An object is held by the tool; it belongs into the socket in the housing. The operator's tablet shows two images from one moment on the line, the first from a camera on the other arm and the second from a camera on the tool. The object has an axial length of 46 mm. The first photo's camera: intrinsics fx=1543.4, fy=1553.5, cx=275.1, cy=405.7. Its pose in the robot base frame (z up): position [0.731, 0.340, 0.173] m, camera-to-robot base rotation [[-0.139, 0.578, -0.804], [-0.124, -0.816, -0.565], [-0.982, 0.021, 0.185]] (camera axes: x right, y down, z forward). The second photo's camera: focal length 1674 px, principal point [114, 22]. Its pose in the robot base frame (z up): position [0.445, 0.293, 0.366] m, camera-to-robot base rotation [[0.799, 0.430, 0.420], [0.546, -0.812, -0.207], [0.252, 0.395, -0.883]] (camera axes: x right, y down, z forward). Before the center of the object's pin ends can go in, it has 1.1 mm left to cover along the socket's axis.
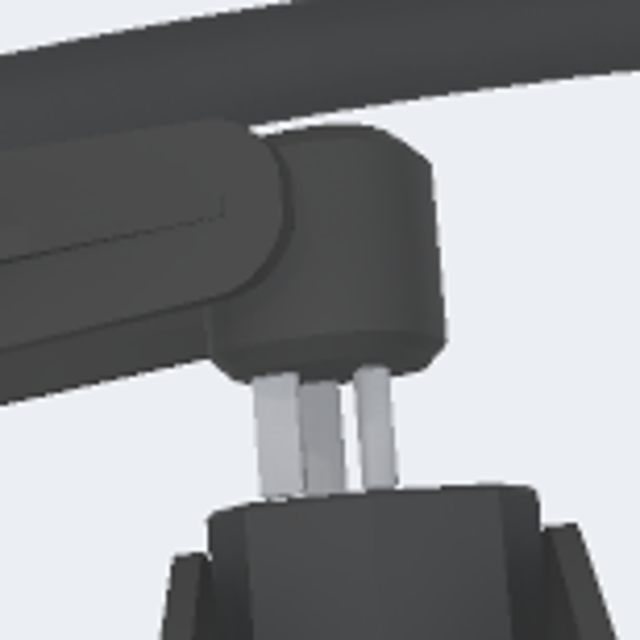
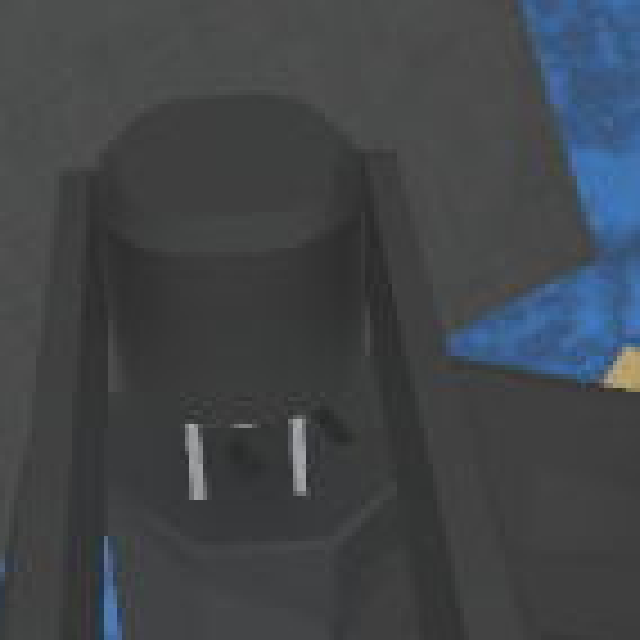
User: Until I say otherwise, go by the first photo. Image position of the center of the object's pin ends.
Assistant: [340, 494]
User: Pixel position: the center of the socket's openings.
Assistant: [380, 497]
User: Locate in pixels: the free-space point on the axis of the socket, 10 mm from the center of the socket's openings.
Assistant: [373, 419]
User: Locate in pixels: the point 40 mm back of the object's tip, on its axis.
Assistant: [316, 198]
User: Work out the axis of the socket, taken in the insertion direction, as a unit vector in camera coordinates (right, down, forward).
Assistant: [0.08, 0.99, -0.11]
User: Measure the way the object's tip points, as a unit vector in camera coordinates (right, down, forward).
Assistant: [0.08, 0.99, -0.11]
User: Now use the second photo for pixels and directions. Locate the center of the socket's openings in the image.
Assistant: [269, 416]
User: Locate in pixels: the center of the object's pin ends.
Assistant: [246, 450]
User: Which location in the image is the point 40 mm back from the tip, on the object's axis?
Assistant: [228, 197]
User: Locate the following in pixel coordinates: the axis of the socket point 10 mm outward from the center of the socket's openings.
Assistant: [266, 358]
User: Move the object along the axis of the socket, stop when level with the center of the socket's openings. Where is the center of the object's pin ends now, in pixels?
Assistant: [247, 456]
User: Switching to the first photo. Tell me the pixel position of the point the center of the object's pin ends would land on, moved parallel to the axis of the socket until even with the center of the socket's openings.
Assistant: [340, 502]
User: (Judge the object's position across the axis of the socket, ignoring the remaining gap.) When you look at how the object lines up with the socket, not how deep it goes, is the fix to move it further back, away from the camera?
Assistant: No
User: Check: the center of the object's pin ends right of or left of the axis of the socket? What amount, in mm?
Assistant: left, 5 mm
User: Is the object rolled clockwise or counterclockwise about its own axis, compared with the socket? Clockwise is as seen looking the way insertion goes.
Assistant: clockwise
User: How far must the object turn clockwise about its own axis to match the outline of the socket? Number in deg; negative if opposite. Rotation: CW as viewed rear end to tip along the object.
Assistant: -23
